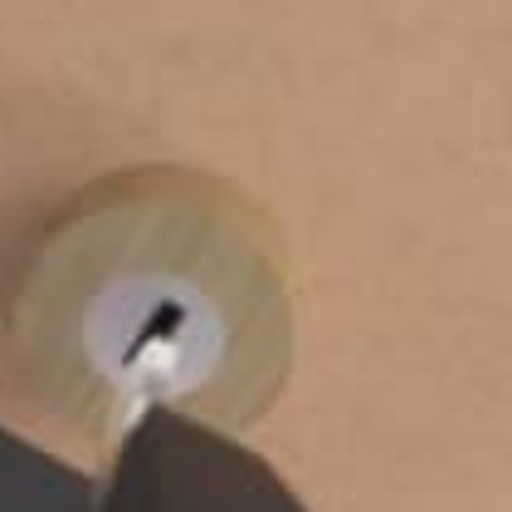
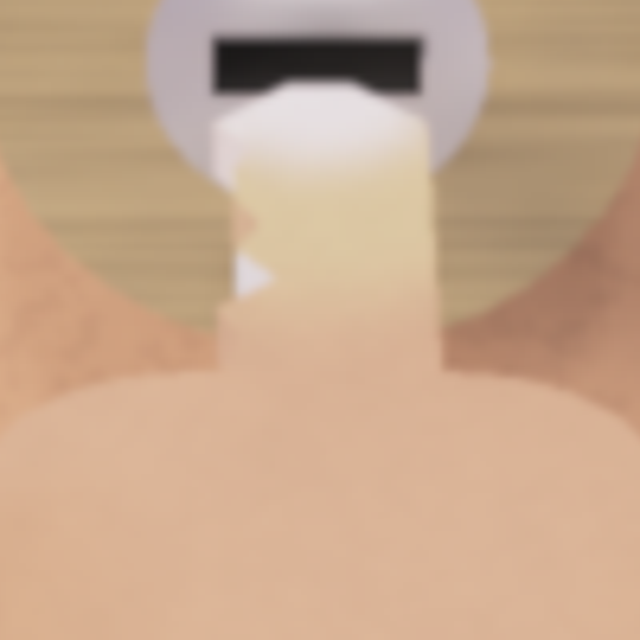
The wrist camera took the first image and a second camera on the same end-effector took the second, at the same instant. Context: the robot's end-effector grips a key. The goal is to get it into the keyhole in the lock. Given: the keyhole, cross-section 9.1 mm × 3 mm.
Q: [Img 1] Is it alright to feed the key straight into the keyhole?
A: Yes. It's lined up and straight, so guide it straight in.
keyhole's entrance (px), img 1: (153, 336)
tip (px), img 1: (149, 360)
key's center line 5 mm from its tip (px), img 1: (143, 386)
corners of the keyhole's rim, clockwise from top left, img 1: (163, 296), (189, 311), (143, 375), (119, 362)
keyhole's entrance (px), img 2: (317, 64)
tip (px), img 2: (319, 113)
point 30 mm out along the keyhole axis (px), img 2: (317, 479)
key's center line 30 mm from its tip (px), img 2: (319, 555)
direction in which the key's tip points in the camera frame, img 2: [0.00, -0.51, 0.86]
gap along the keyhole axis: 4.5 mm
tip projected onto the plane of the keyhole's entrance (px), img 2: (319, 62)
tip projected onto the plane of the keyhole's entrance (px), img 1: (154, 338)
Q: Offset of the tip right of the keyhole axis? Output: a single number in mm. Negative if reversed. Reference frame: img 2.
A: 0.1
